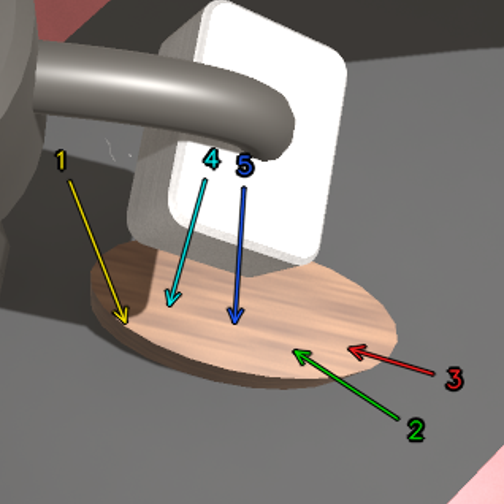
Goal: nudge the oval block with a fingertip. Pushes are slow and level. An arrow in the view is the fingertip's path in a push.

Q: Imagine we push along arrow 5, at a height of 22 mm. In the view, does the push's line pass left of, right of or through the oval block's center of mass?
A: Through it

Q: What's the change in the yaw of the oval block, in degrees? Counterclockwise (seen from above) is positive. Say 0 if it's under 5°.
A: 0
